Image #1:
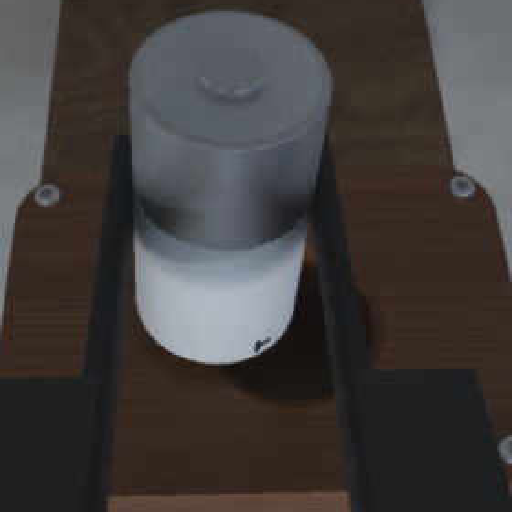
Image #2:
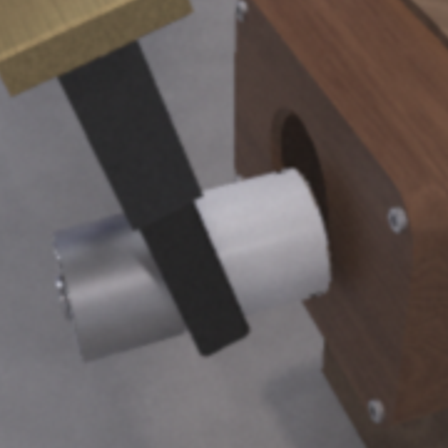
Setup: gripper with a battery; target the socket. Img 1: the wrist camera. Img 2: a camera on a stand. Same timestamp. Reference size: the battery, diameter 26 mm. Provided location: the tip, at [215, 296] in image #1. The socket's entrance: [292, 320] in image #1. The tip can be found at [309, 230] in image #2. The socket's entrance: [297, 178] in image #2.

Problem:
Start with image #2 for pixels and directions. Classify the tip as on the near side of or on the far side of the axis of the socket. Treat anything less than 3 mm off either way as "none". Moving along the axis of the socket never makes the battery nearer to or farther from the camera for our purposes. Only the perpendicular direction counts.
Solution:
Near side

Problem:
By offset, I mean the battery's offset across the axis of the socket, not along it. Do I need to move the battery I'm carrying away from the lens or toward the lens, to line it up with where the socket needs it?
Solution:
I need to move it away from the lens.

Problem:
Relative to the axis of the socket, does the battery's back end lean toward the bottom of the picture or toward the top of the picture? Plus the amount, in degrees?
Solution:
Down, 1 degree

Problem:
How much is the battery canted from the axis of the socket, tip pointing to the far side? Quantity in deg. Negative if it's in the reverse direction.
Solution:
-5

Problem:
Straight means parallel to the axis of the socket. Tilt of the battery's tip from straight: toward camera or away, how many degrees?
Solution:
Toward, 5°
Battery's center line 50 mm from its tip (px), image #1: [231, 74]
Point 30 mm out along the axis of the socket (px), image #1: [301, 218]
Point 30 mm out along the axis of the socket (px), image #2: [161, 211]
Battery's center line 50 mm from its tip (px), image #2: [65, 297]
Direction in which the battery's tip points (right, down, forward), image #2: [0.94, -0.22, 0.26]
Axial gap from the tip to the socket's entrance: 2.8 mm
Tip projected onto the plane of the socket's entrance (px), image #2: [321, 226]
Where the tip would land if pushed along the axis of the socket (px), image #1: [215, 304]
